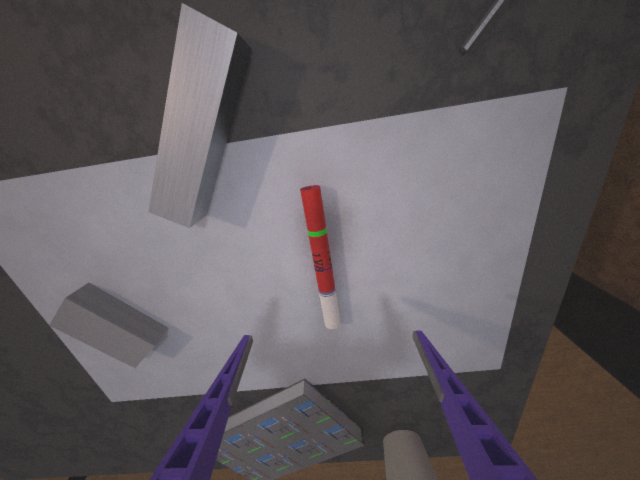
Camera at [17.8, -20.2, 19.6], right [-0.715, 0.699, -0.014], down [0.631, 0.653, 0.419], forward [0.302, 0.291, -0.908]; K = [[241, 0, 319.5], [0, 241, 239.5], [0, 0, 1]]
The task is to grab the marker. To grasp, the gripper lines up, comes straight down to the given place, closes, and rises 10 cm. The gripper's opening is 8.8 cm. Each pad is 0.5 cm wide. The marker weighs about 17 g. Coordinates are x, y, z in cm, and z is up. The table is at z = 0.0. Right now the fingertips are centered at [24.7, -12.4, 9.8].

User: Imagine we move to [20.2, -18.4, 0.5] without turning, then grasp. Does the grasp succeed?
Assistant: No.

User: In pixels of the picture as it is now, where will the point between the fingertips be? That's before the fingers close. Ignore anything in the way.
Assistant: [317, 170]

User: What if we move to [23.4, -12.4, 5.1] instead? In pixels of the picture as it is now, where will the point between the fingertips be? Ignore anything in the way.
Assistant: [342, 275]

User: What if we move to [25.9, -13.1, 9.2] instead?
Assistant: [307, 332]
